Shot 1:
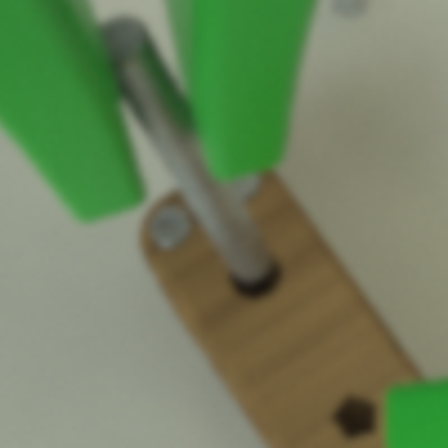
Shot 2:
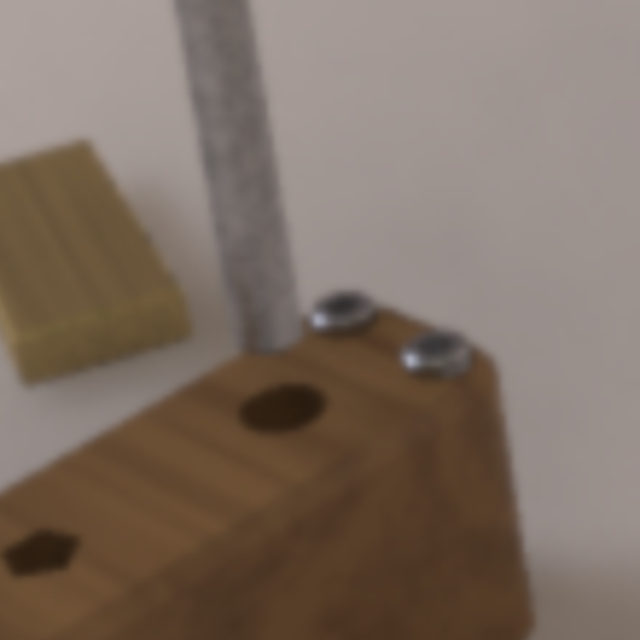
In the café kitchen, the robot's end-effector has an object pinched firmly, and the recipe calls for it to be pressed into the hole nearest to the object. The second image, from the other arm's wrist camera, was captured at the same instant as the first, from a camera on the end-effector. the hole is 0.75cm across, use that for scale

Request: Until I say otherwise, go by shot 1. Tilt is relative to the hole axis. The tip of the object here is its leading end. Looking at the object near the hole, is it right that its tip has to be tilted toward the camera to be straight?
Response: No

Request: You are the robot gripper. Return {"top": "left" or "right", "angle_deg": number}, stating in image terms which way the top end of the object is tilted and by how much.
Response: {"top": "left", "angle_deg": 4}

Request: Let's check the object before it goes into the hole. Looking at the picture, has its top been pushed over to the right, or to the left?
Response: Left

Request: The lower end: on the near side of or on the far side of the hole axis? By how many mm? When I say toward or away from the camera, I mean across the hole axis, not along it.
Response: near side, 0.1 mm
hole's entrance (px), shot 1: (254, 273)
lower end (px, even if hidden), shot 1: (250, 260)
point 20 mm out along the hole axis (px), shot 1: (240, 229)
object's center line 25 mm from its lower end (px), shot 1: (213, 197)
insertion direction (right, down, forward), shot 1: [0.06, 0.23, 0.97]
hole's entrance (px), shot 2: (283, 408)
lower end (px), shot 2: (269, 341)
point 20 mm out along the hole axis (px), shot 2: (241, 194)
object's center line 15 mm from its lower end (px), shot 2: (240, 170)
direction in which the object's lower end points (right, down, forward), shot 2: [0.12, 0.90, 0.41]
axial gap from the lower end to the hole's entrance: 6.5 mm
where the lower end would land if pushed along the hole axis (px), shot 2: (282, 408)
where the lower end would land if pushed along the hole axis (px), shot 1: (255, 274)
